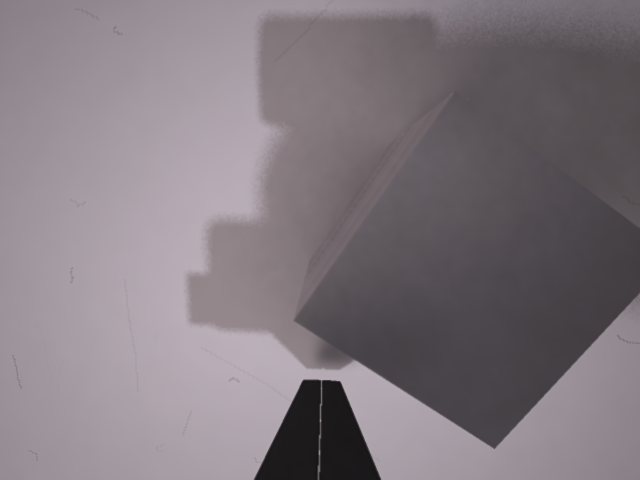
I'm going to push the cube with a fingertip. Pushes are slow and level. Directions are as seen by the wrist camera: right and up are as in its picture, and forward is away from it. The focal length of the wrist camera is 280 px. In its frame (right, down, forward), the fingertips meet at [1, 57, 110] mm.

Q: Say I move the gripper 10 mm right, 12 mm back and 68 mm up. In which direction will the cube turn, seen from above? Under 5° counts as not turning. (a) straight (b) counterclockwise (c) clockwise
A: c

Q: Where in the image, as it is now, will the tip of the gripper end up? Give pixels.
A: [350, 209]

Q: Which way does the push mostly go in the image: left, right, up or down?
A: up

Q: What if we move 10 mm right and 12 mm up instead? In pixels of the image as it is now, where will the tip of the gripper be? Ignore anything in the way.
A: [347, 356]

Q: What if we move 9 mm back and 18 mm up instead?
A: [321, 350]

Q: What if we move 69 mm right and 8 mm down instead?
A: [498, 407]
